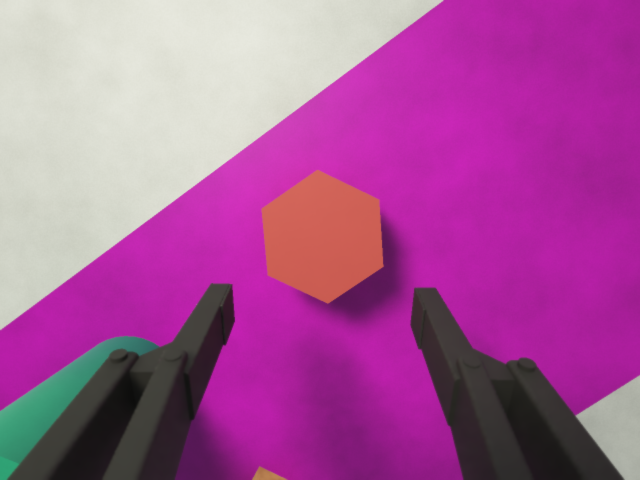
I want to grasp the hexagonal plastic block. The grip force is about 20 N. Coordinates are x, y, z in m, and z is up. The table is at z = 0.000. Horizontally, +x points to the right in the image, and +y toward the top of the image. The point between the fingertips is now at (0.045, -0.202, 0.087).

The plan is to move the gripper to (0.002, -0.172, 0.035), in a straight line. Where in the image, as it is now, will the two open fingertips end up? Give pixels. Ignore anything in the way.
(171, 216) and (307, 219)

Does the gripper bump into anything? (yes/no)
yes

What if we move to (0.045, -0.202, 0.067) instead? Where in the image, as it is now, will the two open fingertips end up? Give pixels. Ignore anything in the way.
(243, 290) and (402, 293)

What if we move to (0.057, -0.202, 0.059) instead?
(272, 286) and (425, 289)
